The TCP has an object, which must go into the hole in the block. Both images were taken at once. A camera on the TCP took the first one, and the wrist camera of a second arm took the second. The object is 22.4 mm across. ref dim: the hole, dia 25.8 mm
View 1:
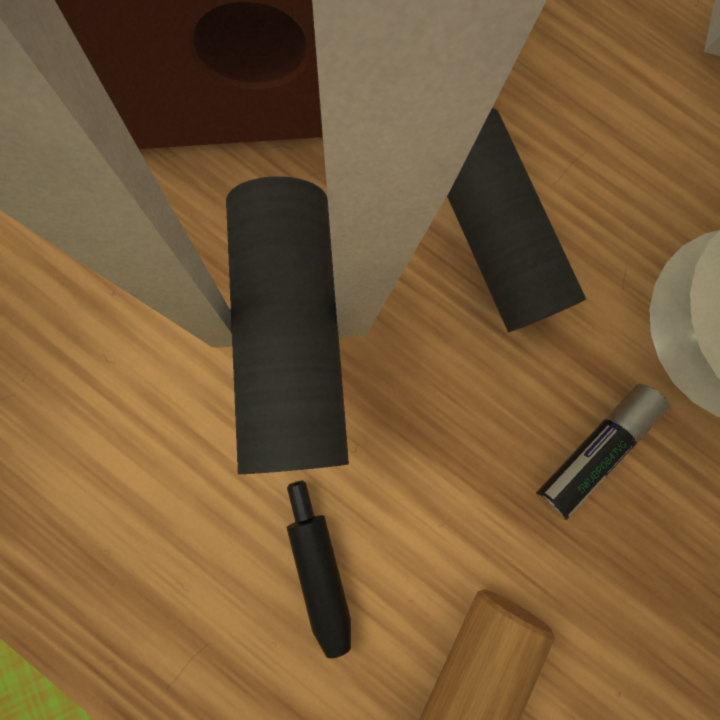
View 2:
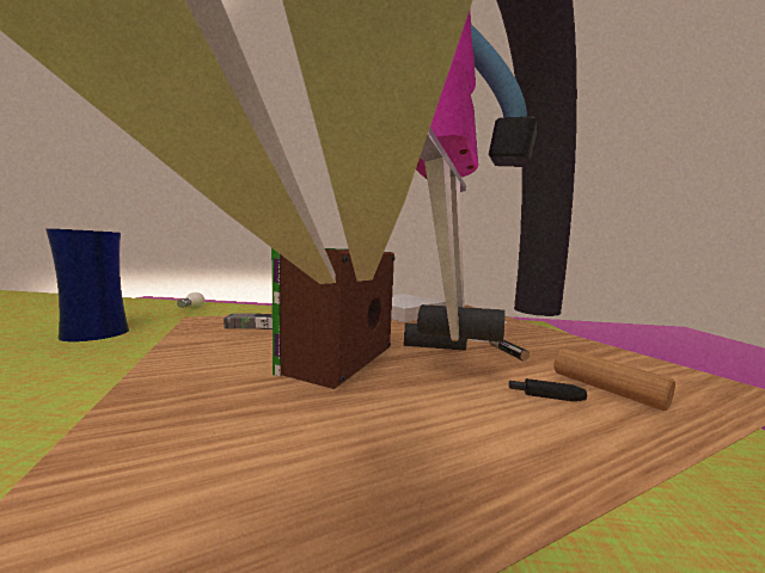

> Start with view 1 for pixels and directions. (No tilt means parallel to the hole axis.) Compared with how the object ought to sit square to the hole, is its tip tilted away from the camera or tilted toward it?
Away from the camera

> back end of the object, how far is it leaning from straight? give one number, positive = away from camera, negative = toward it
-3°

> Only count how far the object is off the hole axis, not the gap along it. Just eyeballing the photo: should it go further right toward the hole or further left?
It should go further left.

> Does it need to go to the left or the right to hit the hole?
left

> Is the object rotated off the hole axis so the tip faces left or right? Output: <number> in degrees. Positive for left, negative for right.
0
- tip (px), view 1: [277, 202]
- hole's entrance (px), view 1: [251, 50]
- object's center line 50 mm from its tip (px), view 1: [291, 427]
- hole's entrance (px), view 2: [375, 313]
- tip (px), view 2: [421, 319]
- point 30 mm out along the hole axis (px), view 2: [410, 318]
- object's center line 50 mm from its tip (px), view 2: [491, 325]
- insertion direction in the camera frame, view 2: [-0.92, -0.10, 0.39]
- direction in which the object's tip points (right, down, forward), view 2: [-0.92, -0.04, 0.40]
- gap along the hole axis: 37.4 mm
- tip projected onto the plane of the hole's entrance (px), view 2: [377, 313]
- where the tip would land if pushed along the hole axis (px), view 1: [267, 49]

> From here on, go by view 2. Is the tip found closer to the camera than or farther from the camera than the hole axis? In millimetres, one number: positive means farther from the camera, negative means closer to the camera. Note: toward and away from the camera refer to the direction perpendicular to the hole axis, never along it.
+3.5

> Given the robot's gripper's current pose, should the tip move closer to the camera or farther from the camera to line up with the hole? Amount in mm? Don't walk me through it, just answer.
closer, 3.5 mm
